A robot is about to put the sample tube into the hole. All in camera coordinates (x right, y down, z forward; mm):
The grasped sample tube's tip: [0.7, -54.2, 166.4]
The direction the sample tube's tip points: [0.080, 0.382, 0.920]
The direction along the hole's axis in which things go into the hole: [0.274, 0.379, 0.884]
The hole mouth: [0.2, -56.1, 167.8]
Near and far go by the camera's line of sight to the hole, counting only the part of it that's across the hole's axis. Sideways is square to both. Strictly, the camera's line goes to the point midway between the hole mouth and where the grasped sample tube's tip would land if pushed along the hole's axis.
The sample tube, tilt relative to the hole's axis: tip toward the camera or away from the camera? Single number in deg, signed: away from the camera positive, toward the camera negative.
+4.0

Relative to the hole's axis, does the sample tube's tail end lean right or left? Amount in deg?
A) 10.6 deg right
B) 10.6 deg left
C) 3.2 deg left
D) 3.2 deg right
A

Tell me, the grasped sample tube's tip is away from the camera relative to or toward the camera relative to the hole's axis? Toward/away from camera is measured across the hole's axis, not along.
Toward
